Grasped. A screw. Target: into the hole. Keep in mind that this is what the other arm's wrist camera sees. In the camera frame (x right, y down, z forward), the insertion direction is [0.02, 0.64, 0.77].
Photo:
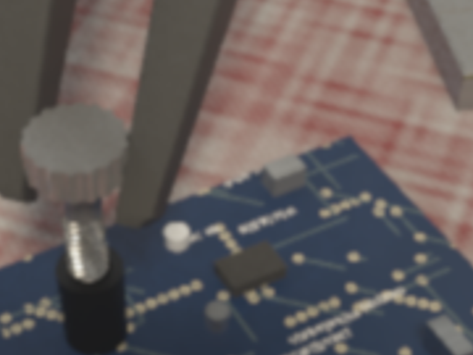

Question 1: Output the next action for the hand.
It's lined up and straight, so guide it straight in.
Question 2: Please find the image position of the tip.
[88, 267]
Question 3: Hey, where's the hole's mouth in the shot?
[89, 267]
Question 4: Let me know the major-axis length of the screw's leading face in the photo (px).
38 px
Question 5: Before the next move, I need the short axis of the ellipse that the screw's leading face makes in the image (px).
28 px
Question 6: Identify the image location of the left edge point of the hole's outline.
[67, 270]
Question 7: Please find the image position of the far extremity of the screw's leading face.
[86, 253]
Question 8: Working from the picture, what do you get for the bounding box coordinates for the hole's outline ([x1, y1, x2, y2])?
[67, 251, 111, 284]
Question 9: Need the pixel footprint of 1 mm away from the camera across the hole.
4.9
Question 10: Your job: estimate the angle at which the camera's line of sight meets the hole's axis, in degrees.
42°
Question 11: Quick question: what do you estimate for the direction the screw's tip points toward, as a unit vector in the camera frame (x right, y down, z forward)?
[0.02, 0.64, 0.77]
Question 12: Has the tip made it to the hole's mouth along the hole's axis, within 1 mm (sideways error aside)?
yes
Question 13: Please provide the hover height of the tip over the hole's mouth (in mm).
0.2 mm
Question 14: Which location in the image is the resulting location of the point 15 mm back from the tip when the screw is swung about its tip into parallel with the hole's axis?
[80, 194]
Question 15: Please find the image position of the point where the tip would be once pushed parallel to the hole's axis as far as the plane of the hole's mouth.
[88, 267]
